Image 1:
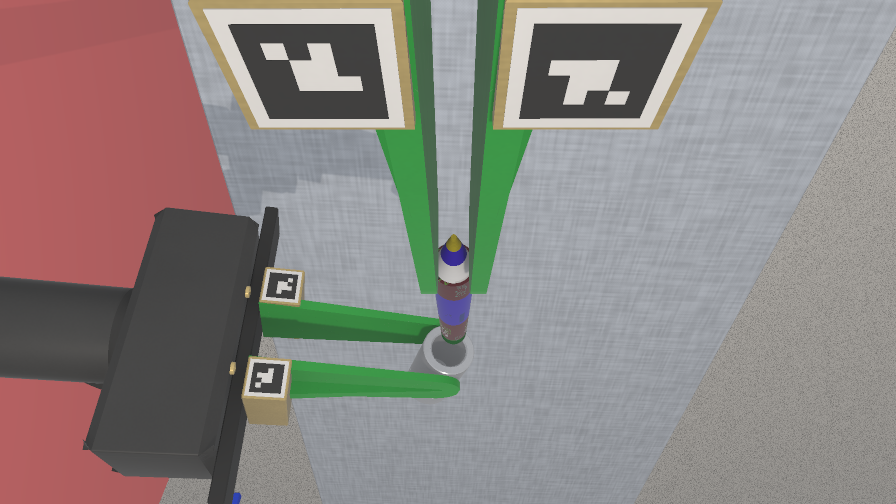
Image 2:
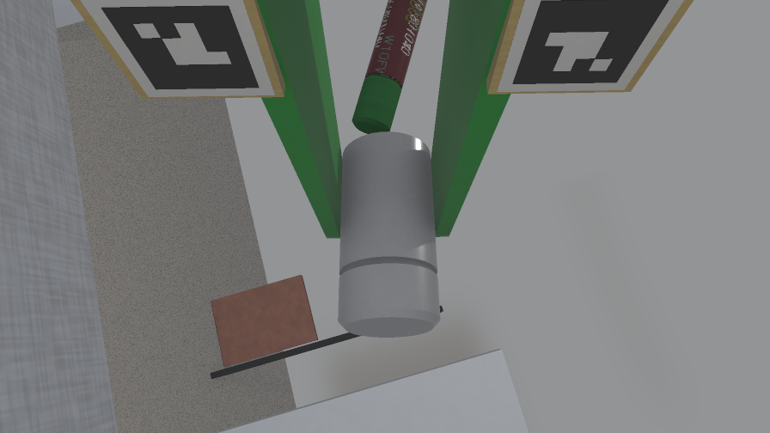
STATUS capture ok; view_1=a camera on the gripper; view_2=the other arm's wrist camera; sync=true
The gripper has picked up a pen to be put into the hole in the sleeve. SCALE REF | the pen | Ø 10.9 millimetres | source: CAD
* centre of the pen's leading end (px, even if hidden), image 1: x=453, y=332
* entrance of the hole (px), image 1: x=449, y=349
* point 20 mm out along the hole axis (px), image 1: x=460, y=331
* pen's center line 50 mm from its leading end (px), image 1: x=453, y=313
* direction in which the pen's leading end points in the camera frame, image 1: [0.01, 0.27, 0.96]
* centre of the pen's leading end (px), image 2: x=369, y=129
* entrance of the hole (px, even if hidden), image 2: x=386, y=156
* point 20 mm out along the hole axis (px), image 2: x=385, y=96
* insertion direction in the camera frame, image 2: [0.01, 0.90, -0.43]
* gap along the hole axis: 8.7 mm
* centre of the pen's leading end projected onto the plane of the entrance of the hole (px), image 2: x=369, y=156
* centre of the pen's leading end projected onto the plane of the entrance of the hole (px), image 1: x=448, y=339
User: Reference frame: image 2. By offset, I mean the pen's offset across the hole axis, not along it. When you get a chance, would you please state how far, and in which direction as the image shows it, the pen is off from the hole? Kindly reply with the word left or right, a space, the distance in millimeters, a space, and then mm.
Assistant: left 4.4 mm
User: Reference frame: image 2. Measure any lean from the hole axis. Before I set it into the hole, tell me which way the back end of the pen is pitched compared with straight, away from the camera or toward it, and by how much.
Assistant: Toward the camera by 14°
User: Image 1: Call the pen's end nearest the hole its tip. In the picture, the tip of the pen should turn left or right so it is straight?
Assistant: left
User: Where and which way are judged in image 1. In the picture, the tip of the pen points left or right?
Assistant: right
